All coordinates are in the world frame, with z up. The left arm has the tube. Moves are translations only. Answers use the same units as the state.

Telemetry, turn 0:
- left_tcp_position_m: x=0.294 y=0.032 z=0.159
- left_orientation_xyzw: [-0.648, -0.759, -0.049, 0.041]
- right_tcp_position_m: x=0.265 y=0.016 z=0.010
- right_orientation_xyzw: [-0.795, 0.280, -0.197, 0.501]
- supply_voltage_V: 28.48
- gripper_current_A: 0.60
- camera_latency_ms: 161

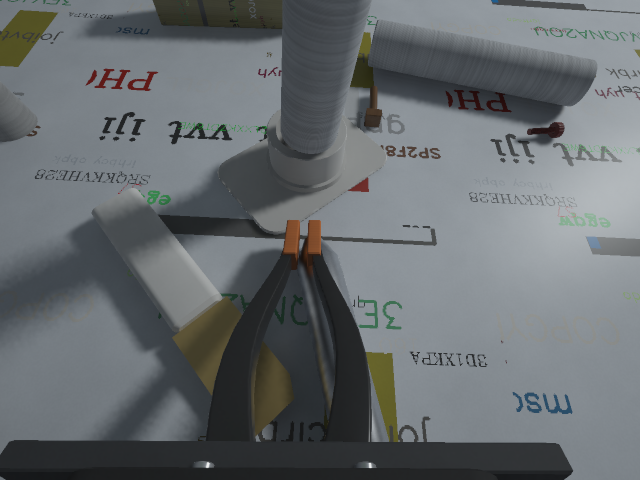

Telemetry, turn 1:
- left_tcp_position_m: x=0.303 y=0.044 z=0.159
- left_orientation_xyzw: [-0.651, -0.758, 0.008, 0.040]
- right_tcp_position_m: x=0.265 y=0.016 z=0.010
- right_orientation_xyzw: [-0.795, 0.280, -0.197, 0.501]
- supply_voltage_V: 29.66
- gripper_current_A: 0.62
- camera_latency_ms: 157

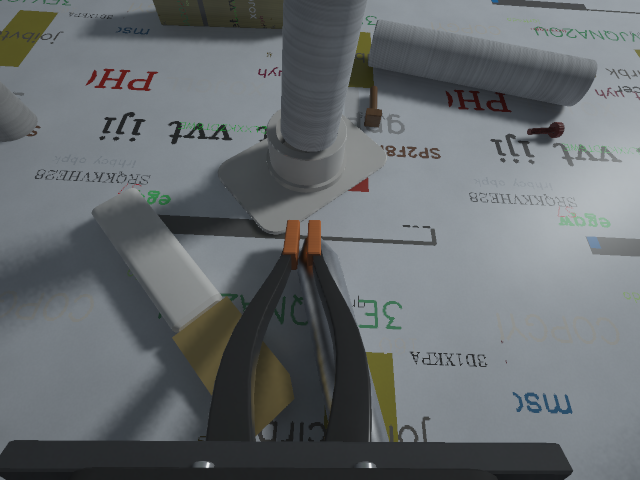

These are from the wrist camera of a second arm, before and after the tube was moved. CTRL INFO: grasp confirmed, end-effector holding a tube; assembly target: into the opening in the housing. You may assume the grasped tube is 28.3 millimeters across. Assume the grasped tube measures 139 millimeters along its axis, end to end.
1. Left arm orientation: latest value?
[-0.651, -0.758, 0.008, 0.040]

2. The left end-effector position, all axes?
x=0.303 y=0.044 z=0.159
